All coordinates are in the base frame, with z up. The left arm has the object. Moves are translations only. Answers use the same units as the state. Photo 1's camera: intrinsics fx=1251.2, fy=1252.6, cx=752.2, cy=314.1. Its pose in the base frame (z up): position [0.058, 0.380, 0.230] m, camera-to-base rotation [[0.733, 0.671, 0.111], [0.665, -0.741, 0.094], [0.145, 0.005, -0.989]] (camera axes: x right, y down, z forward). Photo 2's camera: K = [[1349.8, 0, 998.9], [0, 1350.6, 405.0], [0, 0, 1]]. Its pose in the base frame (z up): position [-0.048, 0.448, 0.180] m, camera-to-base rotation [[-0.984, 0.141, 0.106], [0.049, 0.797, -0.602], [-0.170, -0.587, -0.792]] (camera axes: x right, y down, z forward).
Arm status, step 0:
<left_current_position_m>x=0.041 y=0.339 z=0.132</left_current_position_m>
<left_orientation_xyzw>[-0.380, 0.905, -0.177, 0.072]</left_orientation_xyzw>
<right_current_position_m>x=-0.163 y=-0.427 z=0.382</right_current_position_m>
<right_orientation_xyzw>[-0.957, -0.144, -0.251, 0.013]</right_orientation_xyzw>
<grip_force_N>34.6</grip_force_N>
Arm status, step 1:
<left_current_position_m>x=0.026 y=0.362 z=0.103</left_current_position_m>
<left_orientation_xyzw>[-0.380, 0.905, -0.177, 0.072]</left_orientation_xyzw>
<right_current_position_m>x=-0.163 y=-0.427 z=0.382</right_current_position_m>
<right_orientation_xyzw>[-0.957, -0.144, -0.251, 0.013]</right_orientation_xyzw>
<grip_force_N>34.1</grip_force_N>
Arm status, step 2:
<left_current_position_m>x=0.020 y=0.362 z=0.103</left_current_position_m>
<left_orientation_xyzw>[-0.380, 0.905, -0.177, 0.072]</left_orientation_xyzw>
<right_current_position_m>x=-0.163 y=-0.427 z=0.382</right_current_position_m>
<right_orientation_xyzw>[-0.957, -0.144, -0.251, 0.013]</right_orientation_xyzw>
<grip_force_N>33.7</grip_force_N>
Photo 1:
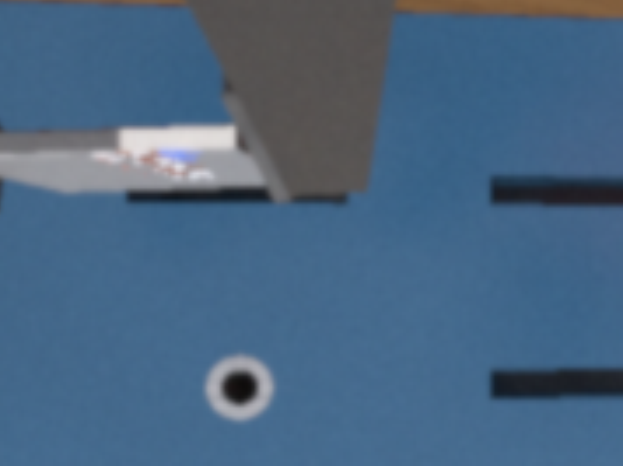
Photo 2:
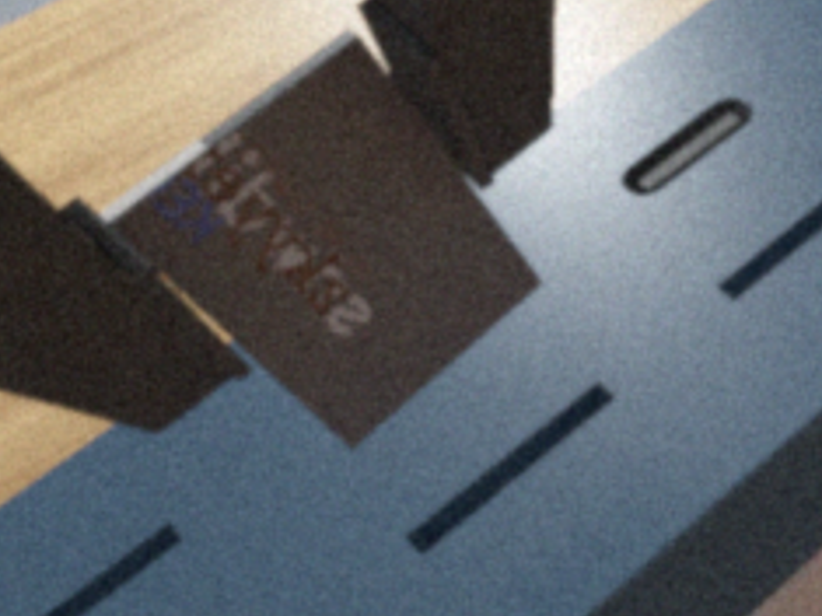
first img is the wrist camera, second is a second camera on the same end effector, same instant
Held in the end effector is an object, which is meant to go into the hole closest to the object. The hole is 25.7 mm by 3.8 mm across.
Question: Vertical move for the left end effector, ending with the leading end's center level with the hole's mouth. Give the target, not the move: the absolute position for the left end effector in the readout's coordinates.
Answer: x=0.020 y=0.362 z=0.087
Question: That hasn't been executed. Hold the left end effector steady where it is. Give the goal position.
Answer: x=0.020 y=0.362 z=0.103
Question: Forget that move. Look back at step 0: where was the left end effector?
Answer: x=0.041 y=0.339 z=0.132
